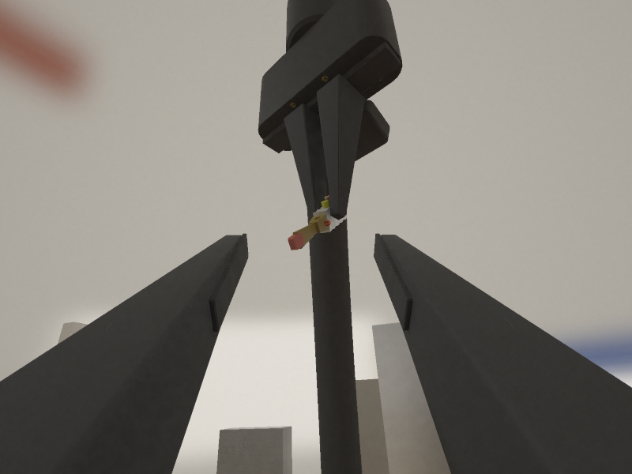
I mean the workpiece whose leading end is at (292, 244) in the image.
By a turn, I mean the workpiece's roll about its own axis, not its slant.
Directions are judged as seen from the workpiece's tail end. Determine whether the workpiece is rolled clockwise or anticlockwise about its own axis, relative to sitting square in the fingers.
anticlockwise
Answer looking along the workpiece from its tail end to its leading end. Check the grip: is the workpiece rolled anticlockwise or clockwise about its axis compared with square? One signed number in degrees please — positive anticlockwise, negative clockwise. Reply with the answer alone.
15
